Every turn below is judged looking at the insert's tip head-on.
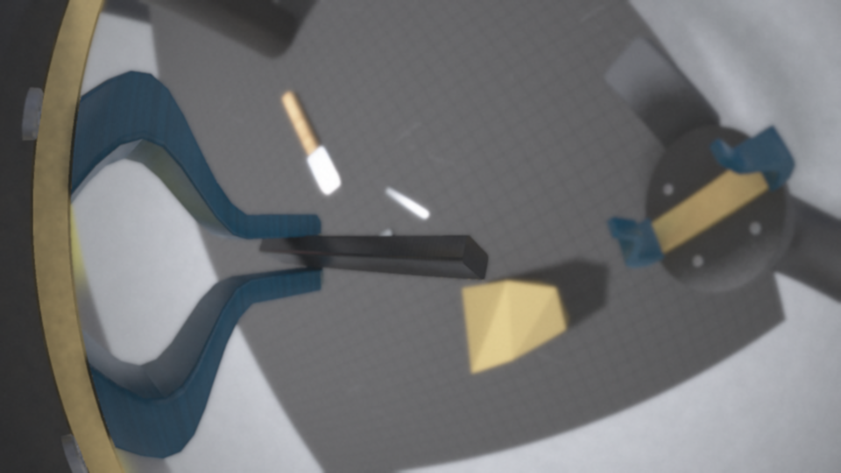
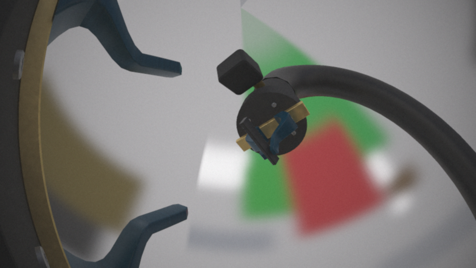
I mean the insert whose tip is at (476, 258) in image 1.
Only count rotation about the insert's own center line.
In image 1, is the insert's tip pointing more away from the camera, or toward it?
Toward

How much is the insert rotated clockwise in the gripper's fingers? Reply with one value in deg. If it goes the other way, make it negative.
27
